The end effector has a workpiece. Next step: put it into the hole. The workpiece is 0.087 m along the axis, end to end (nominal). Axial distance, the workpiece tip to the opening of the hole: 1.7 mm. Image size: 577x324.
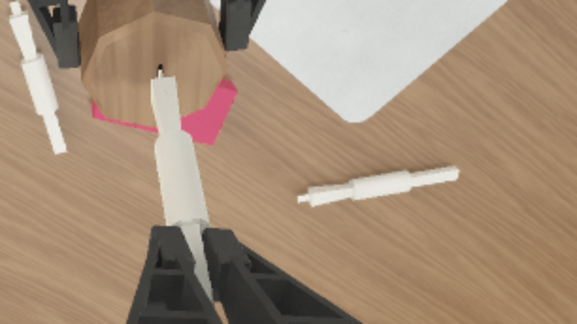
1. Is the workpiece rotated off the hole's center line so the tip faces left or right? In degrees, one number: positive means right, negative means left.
0
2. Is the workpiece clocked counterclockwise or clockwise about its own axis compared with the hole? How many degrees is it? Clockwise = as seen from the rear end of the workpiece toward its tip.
Can't tell exactly from this view: probably between 5 deg clockwise and 33 deg counterclockwise. I'd look again from closer, or from another side.
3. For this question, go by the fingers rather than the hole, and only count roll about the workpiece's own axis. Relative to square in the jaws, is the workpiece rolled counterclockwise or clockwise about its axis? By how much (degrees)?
Hard to tell from this view: somewhere between 22 deg clockwise and 17 deg counterclockwise. A closer look or another angle would help.
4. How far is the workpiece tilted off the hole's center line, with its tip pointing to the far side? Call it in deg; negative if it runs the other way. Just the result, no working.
0
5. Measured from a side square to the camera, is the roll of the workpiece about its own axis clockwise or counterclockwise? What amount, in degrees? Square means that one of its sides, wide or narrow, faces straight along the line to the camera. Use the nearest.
Can't tell exactly from this view: somewhere between 16 deg clockwise and 22 deg counterclockwise. I'd look again from closer, or from another side.
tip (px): (160, 74)
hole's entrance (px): (160, 71)
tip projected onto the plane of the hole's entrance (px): (159, 71)
